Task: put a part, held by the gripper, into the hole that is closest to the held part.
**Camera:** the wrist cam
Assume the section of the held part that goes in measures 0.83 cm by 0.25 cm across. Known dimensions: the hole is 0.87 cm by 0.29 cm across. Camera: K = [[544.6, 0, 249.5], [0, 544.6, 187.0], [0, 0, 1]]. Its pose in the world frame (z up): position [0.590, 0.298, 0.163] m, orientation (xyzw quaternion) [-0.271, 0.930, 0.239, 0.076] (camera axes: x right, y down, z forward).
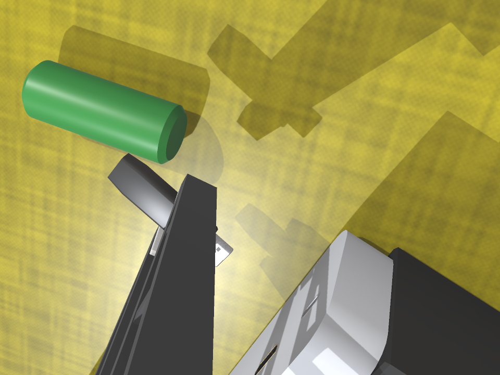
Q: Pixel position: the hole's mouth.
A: [310, 306]
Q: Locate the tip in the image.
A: [224, 258]
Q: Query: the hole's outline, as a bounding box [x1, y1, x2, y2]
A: [302, 295, 318, 316]
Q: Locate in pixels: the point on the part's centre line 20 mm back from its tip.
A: [171, 211]
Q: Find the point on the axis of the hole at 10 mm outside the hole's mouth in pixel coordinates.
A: [281, 287]
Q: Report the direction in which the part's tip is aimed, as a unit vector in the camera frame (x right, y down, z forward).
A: [0.74, 0.66, 0.08]
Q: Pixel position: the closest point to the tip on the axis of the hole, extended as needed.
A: [228, 253]
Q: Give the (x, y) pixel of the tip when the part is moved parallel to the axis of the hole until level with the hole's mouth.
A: [308, 312]
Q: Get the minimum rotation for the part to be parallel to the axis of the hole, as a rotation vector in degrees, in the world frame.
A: [0, 0, 11]
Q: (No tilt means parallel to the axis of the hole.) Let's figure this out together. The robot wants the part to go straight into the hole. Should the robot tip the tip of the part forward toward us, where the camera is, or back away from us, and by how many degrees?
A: Forward toward us, 7 degrees.
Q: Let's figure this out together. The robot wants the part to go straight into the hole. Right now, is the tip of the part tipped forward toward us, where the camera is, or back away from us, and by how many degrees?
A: Back away from us, 7 degrees.
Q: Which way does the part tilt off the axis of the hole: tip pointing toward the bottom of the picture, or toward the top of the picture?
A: Down
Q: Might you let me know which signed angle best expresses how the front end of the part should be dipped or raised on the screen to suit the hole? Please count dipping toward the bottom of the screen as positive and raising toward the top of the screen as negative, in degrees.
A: -8°
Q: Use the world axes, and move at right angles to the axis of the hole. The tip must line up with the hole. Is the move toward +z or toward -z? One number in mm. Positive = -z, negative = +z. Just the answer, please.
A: +2.9
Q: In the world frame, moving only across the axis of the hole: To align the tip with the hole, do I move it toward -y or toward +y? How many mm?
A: -y, 0.1 mm
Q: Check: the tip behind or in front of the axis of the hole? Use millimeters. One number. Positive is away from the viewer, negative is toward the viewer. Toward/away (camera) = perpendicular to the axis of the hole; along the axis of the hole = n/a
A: -2.2
